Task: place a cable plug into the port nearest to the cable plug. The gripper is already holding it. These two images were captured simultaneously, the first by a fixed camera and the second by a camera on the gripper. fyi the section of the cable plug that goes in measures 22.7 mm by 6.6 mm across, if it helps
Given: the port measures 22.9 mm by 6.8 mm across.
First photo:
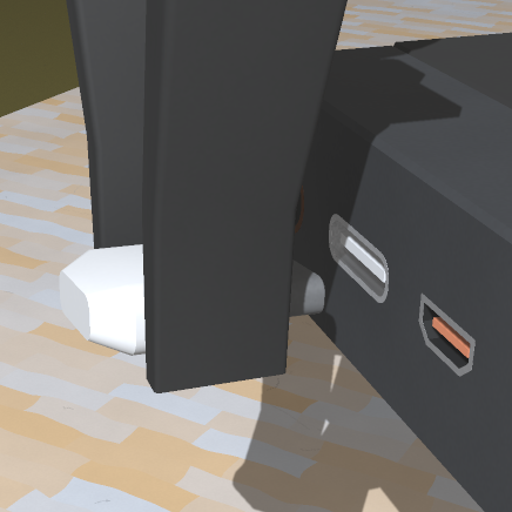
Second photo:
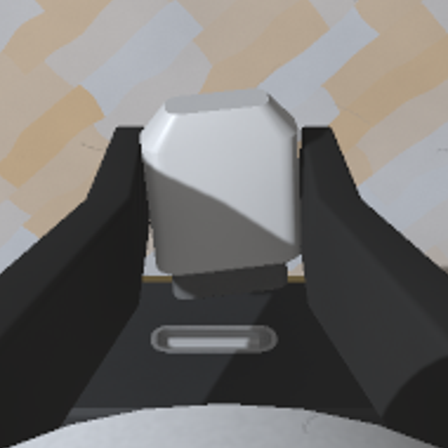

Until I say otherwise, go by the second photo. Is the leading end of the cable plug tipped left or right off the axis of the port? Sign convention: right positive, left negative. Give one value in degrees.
4

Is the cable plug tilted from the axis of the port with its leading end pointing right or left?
Right

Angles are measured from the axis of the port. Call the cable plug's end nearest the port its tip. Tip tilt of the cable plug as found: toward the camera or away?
As found, the tip is tilted 3° away from the camera.

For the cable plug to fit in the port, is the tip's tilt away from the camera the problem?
Yes

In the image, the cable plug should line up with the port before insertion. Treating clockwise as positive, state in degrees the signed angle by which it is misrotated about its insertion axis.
-6°

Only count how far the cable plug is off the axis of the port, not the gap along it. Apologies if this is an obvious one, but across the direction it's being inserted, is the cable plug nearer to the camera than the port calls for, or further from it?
further

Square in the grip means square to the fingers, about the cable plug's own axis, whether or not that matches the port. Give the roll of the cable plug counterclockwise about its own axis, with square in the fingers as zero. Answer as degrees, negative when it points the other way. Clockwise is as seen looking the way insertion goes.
6
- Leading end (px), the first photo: (296, 279)
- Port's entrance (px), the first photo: (357, 257)
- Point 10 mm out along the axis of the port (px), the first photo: (303, 264)
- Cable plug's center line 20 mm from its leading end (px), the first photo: (189, 291)
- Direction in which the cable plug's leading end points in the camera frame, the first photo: [0.93, -0.14, 0.33]
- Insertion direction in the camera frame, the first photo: [0.96, -0.15, 0.25]
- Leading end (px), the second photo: (230, 285)
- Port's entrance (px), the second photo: (213, 338)
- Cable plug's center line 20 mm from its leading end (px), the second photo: (223, 199)
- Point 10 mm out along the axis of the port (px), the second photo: (213, 296)
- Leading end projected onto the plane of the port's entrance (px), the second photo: (230, 325)
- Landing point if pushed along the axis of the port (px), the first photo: (348, 272)

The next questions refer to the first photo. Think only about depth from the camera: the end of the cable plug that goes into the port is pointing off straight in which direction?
Away from the camera

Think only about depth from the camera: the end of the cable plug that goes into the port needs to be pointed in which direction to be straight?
Toward the camera

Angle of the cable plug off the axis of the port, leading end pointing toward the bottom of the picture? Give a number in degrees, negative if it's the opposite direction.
1

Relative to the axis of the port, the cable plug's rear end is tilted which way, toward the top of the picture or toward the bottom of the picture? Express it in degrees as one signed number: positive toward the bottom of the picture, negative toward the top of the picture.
-1

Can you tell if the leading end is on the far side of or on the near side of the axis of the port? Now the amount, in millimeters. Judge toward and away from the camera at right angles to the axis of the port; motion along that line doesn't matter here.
5 mm to the far side

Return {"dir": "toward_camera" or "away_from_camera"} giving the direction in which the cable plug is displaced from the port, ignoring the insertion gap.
{"dir": "away_from_camera"}
